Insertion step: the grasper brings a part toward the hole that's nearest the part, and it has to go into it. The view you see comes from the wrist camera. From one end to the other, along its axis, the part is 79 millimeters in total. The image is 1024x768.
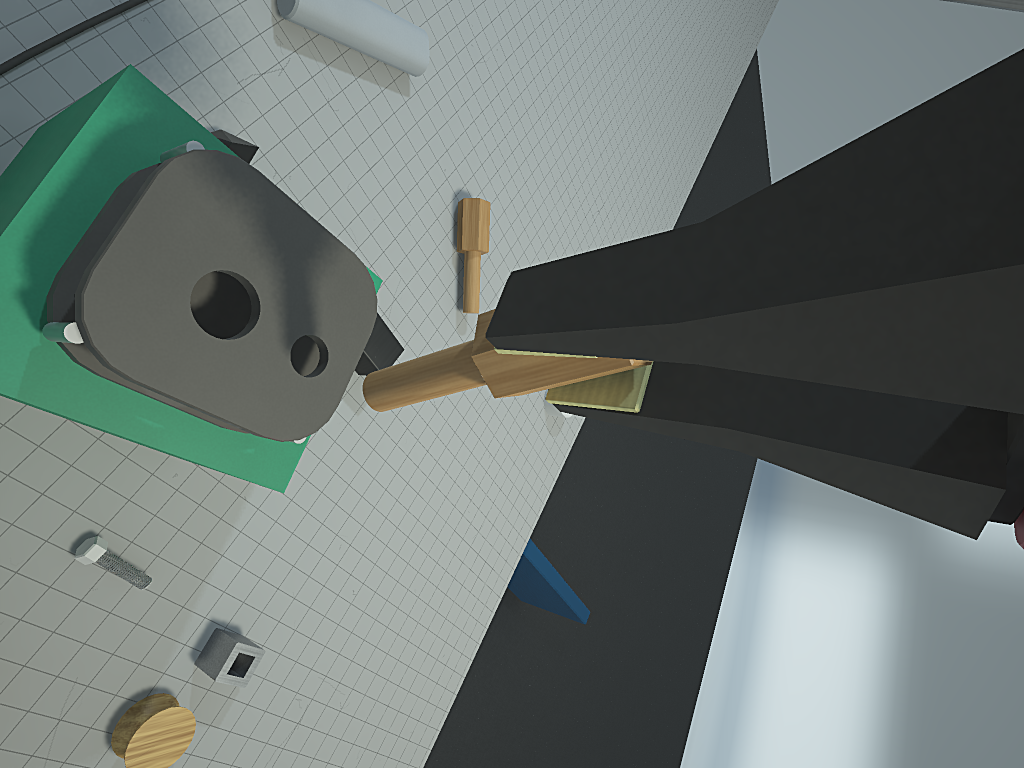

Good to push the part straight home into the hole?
No. Swing the part's tail end 16° down in the image, pivoting on its leading end. Move the part 8.9 mm up in the image and 1.7 mm closer to the camera. Then guide it straight in.
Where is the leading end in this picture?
(378, 391)
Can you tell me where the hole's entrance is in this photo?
(310, 356)
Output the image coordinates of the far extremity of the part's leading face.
(394, 392)
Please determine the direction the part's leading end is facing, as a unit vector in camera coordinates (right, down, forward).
[-0.82, 0.20, 0.54]
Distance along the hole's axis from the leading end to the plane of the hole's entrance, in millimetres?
32.7 mm
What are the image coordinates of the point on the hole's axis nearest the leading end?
(376, 360)
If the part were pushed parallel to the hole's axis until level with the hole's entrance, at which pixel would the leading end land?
(312, 383)
